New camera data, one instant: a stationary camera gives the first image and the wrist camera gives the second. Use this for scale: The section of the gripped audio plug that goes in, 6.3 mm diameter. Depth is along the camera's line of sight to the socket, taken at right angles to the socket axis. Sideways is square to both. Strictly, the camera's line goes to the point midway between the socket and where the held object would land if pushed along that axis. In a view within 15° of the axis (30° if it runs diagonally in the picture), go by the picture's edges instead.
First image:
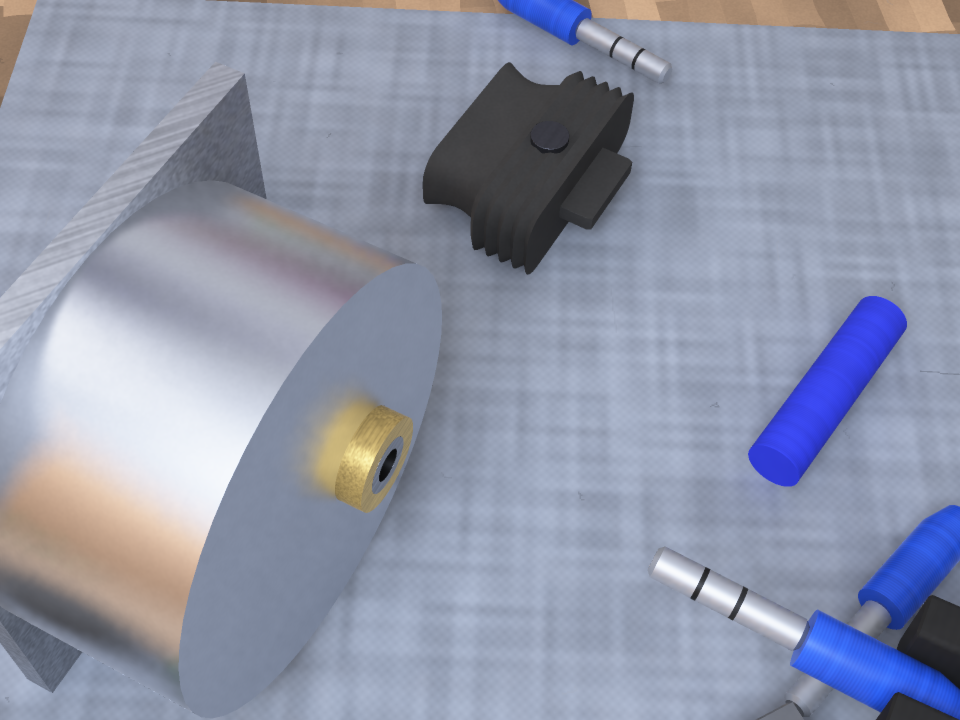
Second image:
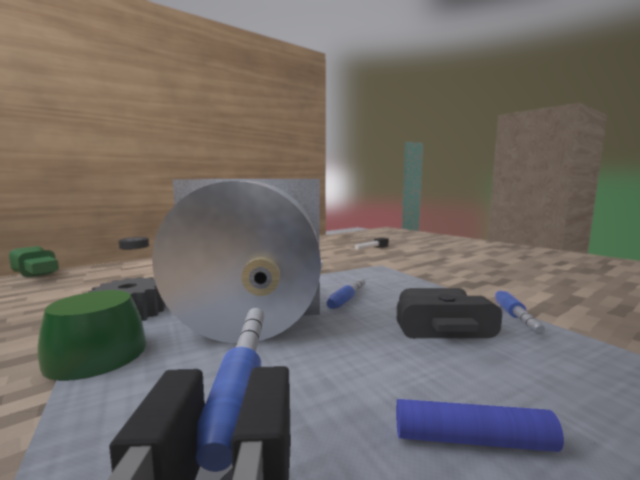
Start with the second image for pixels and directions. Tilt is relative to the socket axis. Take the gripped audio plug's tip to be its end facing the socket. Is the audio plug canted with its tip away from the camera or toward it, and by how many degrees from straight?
Tip toward the camera, 4.5°
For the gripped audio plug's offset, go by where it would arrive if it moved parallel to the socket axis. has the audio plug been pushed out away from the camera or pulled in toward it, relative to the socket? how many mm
pulled in toward the camera, 3.2 mm
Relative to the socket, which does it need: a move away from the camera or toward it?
away
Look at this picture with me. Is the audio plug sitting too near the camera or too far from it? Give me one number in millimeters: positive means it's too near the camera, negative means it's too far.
+3.2 mm
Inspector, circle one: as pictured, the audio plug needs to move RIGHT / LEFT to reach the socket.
Left
